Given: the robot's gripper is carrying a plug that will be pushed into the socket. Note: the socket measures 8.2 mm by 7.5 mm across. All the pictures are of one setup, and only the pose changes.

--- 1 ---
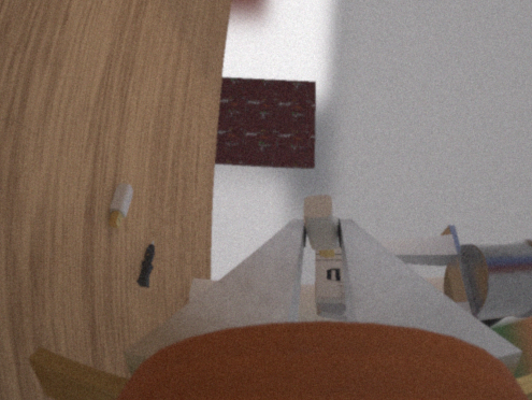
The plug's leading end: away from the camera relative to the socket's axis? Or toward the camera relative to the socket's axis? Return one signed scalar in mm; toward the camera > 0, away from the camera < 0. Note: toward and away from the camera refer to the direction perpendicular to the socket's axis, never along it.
1

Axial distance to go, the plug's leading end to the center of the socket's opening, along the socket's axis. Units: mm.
30 mm

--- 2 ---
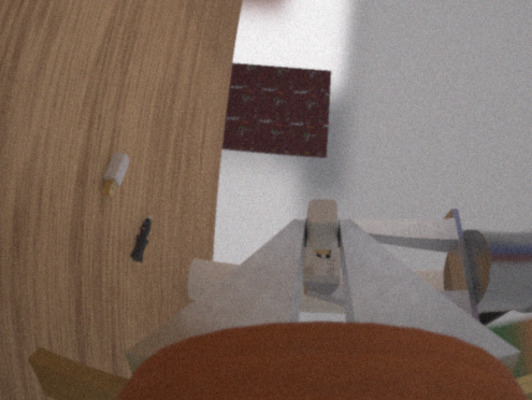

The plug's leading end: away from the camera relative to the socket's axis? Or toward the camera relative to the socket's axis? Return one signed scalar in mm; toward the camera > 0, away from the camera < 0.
3

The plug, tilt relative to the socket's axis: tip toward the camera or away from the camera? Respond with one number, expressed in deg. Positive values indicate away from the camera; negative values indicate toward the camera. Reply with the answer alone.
5

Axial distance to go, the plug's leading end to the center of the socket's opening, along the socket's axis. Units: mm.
10 mm
